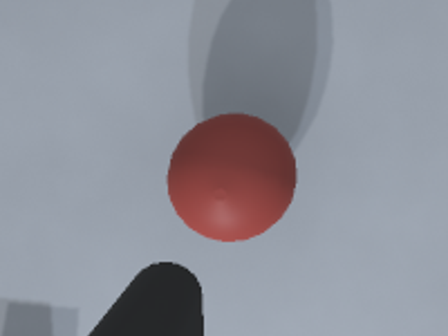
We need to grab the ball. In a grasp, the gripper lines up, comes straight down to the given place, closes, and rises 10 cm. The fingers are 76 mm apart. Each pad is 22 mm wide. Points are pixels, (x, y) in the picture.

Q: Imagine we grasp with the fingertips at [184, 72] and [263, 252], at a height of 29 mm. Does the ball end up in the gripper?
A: Yes
